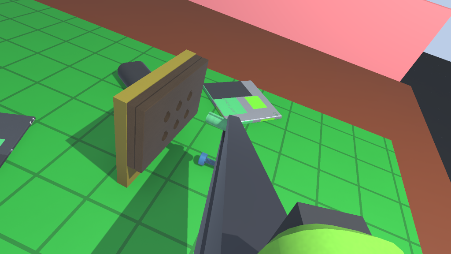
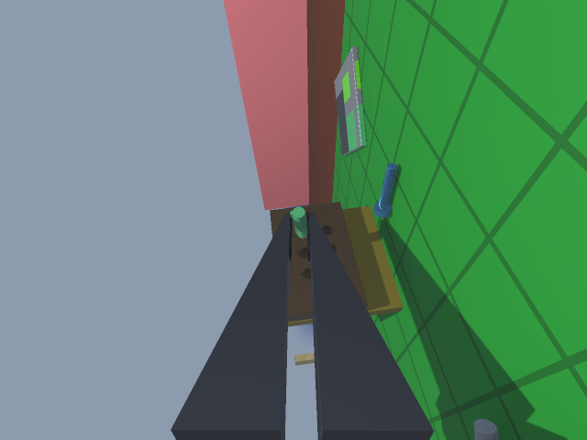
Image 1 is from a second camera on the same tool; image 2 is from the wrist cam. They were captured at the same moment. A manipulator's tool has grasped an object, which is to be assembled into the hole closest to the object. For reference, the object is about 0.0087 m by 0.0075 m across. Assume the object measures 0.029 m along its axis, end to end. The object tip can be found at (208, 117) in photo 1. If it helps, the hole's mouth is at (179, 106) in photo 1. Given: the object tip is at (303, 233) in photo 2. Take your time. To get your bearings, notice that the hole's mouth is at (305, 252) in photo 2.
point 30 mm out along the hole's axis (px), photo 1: (214, 122)
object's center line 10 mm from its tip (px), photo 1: (219, 122)
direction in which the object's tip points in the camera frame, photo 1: [-0.87, -0.41, 0.30]
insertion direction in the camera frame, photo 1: [-0.90, -0.42, 0.15]
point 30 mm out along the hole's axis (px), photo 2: (304, 230)
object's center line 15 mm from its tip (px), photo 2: (301, 223)
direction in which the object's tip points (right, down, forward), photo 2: [0.13, 0.46, 0.88]
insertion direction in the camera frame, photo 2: [0.04, 0.57, 0.82]
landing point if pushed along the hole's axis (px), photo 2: (304, 250)
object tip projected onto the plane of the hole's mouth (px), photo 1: (180, 104)

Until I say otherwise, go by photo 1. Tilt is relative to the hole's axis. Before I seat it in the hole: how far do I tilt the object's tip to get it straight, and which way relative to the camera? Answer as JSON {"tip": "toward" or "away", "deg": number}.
{"tip": "toward", "deg": 8.5}

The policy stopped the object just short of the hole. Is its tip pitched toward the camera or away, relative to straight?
Its tip is pitched away from the camera.

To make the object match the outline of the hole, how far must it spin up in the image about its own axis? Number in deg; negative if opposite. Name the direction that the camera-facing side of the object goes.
-7.1

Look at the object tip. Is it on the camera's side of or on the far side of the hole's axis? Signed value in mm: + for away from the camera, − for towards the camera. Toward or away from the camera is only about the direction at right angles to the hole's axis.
0.7
